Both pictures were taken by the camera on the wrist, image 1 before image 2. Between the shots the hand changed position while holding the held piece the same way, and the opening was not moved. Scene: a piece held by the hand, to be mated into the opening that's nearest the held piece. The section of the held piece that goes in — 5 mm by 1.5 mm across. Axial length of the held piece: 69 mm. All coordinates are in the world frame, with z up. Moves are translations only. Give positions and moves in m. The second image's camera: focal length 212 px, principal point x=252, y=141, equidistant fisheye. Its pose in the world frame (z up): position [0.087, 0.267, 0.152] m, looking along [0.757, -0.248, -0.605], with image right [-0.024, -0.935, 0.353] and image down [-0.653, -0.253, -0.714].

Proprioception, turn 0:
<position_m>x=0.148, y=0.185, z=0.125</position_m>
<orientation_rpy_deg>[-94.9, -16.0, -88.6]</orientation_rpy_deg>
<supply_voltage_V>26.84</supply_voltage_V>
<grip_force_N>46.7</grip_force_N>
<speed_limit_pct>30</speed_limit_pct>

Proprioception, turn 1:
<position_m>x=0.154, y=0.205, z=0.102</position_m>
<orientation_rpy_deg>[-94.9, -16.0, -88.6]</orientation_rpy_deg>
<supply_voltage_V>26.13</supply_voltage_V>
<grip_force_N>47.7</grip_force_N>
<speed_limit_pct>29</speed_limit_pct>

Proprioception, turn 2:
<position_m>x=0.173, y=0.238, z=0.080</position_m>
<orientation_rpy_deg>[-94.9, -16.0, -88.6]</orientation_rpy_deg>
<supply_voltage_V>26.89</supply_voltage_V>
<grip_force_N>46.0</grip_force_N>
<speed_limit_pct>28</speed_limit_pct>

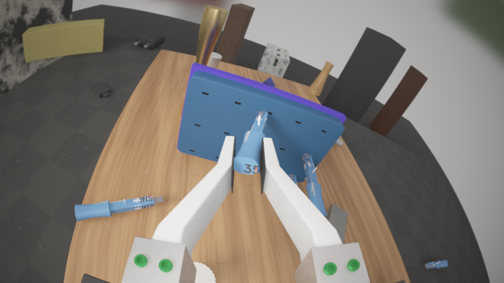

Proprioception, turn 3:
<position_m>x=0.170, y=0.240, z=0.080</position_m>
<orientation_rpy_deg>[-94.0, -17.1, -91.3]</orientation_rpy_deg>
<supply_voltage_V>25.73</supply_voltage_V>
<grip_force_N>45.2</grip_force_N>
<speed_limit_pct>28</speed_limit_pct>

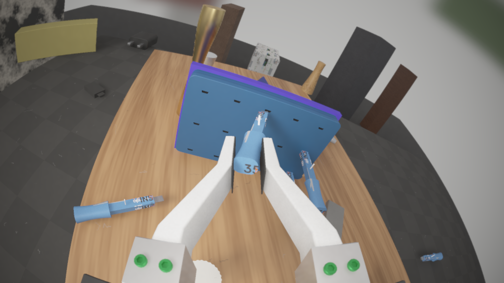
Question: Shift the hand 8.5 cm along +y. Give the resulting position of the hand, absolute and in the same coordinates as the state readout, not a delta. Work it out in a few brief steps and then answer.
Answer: Now at x=0.170, y=0.240, z=0.080
Move by x=0.000, y=0.085, z=0.000
x: 0.170 + 0.000 = 0.170
y: 0.240 + 0.085 = 0.325
z: 0.080 + 0.000 = 0.080
Answer: x=0.170, y=0.325, z=0.080
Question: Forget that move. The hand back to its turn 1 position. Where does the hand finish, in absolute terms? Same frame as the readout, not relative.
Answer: x=0.154, y=0.205, z=0.102
